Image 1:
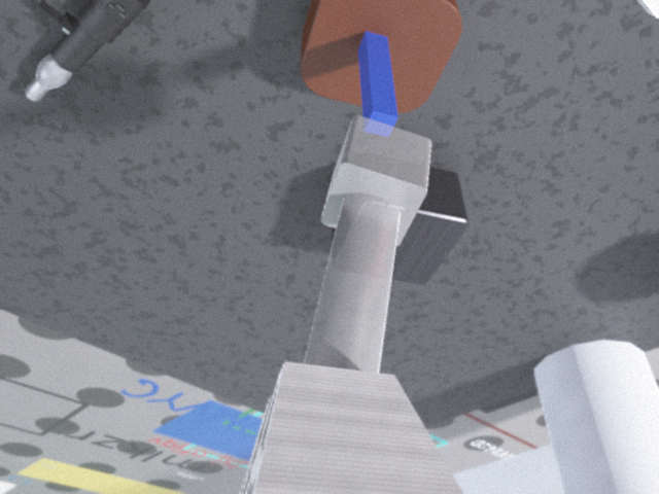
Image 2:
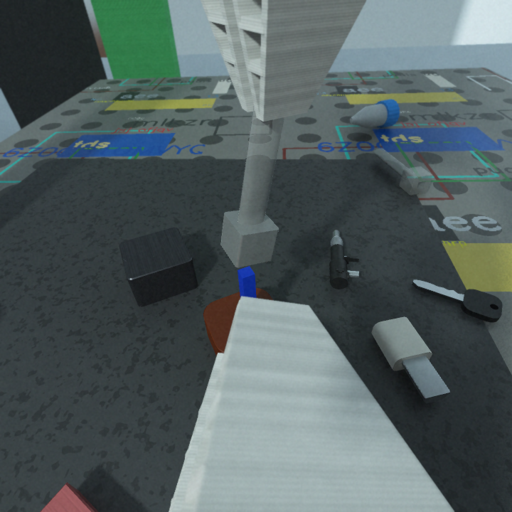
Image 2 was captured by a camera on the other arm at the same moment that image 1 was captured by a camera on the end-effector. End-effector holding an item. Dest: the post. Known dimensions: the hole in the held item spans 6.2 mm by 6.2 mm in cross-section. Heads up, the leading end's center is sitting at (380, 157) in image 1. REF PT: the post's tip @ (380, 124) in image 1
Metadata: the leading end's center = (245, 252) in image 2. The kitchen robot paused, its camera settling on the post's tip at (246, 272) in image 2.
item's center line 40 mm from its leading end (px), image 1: (352, 308)
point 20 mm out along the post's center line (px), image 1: (387, 189)
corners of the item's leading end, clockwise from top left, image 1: (354, 112), (433, 139), (404, 197), (332, 174)
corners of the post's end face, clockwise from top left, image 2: (237, 270), (249, 265), (255, 274), (242, 278)
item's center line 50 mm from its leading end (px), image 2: (266, 129)
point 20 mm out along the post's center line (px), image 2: (243, 235)
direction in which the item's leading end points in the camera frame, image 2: [-0.15, 0.79, 0.60]
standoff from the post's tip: 10.6 mm
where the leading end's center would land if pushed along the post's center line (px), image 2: (247, 271)
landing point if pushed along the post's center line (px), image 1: (377, 124)
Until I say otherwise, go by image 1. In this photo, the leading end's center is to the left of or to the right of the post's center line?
left
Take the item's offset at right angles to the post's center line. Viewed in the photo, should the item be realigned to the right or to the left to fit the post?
Right
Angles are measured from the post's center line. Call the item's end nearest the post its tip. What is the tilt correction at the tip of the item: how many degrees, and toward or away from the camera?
6° toward the camera
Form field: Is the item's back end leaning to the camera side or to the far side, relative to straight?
The back end leans 6° to the camera side.
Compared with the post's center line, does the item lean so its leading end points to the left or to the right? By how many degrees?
right, 10°
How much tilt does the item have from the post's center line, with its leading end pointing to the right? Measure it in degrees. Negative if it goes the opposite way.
10
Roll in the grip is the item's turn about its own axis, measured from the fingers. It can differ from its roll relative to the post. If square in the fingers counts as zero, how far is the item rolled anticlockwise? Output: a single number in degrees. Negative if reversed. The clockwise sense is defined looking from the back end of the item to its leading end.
0
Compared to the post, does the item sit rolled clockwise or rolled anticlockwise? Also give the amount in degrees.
anticlockwise, 2°
